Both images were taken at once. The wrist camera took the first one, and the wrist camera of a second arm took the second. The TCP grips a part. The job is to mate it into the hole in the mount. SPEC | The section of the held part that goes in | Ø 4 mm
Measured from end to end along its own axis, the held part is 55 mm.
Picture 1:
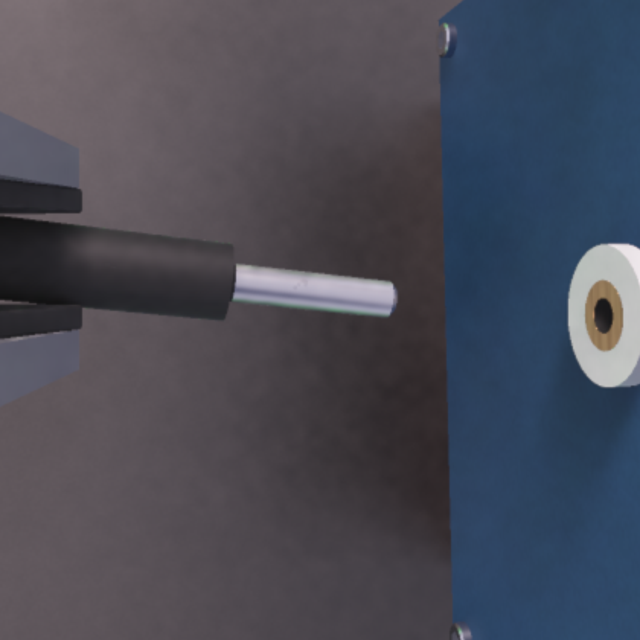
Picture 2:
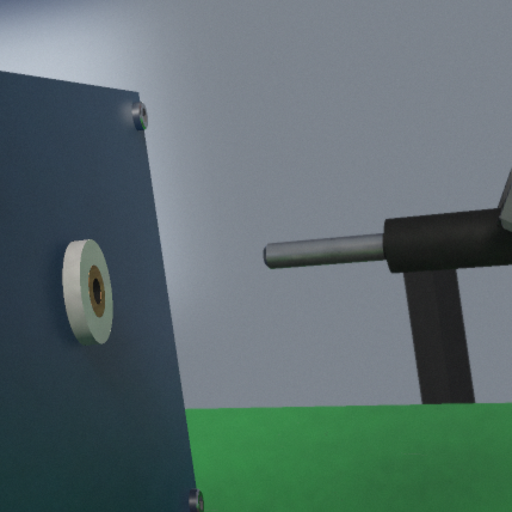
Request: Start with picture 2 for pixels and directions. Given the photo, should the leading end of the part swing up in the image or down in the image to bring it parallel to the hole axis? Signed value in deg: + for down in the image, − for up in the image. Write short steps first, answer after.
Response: Leading end at [265, 256]
30 mm back along its center line: [480, 238]
If it were straight, that would be at [480, 232]
The difference has a component of 6.4 px down in the image
At about 7.1 px/mm, that's 6.4 / 7.1 = 0.9 mm
Its rear end leans asin(0.9 / 30) = 2° that way, so its leading end points up in the image
So: 2

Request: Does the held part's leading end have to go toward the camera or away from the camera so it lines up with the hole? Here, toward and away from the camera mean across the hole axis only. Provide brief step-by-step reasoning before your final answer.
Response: Picture 2: leading end at [265, 256], hole at [96, 291]
Picture 1: leading end at [393, 300], hole at [603, 315]
Let g be the gap along the axis, d the offset away from picture 2's camera, and s the offset downward in picture 2
s ≈ -2.5 mm
In picture 2 it looks 26.3 mm out along the axis: 0.96 g + 0.29 d = 26.3
In picture 1 it looks -2.3 mm across the axis (down is positive): 1.0 d - 0.09 s = -2.3
Solving: g = 28.2 mm, d = -2.5 mm
So: away

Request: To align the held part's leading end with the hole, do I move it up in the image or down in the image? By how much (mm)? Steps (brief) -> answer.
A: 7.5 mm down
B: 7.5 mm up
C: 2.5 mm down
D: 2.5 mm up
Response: Leading end at [265, 256], hole at [96, 291]
Gap along the axis ≈ 28.2 mm
Pushed straight in, it lands at [90, 276]
Its miss has a component of 15.4 px up in the image
Scale that way ≈ 6.06 px/mm
Offset = 15.4 / 6.06 = 2.5 mm
So: C

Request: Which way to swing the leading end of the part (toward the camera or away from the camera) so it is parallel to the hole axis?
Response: toward
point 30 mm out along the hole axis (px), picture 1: [370, 321]
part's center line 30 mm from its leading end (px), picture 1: [104, 269]
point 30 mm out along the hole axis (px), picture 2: [282, 271]
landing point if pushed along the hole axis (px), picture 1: [615, 296]

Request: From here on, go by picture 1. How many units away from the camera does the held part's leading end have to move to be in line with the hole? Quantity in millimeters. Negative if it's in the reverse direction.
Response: 2.7
